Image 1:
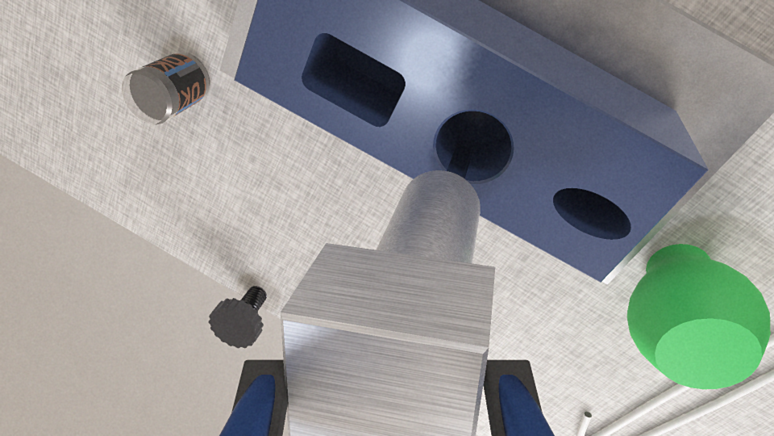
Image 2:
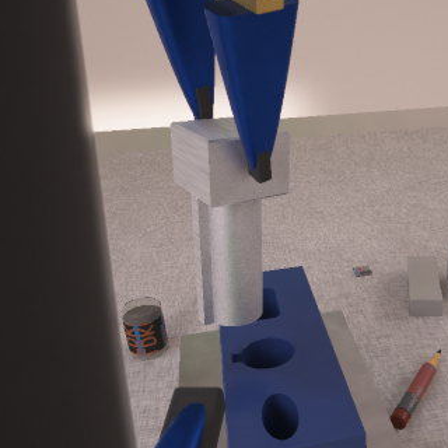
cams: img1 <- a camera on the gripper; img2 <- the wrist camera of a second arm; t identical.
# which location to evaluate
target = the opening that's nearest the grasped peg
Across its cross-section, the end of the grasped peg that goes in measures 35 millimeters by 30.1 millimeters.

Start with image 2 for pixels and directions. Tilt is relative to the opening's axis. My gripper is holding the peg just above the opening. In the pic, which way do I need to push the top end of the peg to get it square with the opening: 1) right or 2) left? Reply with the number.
2
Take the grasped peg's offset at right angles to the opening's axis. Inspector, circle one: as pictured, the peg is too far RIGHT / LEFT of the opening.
Left
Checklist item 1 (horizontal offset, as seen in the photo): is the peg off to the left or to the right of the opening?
Left
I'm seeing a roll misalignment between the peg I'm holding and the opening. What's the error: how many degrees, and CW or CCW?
24° CCW
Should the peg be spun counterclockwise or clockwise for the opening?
Clockwise
